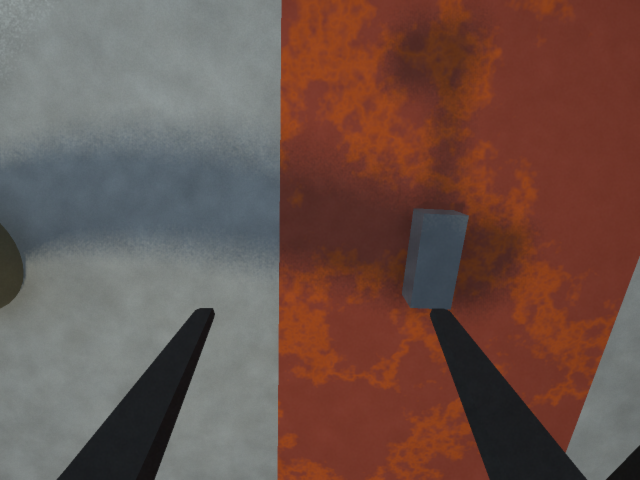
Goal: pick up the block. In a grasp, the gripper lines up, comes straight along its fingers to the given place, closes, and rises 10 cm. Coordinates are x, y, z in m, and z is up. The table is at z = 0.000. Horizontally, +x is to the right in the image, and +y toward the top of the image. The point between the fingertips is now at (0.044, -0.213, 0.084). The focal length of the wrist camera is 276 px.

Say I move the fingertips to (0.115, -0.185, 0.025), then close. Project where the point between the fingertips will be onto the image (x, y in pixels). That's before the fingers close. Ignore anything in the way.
(441, 218)

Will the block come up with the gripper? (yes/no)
no

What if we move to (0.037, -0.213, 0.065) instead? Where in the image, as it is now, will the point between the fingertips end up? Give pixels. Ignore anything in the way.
(307, 290)

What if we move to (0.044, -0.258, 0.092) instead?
(321, 412)

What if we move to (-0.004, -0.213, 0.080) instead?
(210, 305)
